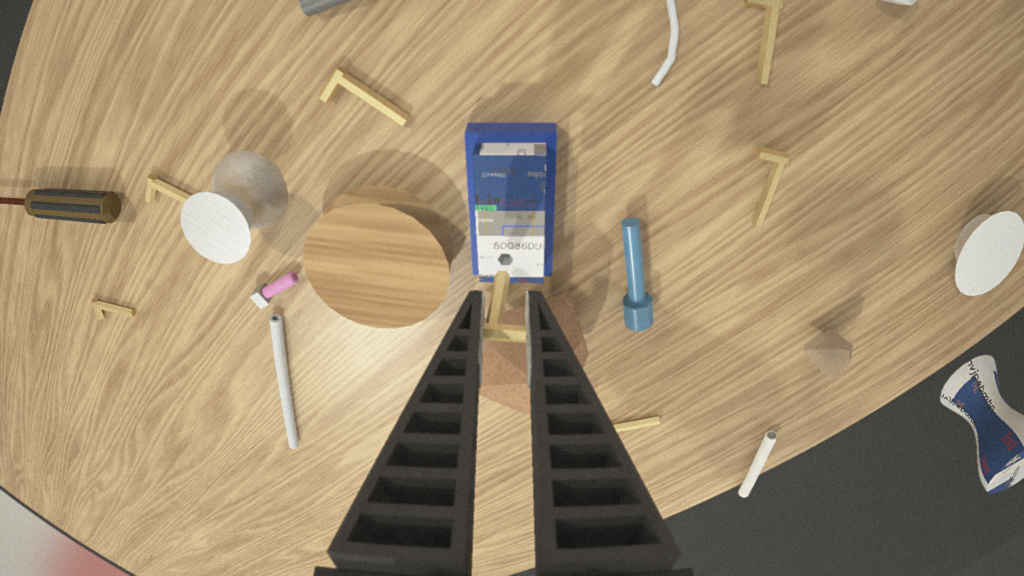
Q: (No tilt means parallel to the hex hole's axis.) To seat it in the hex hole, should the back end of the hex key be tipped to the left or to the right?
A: right

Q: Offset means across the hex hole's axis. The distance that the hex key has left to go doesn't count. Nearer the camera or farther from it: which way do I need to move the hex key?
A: Nearer the camera.
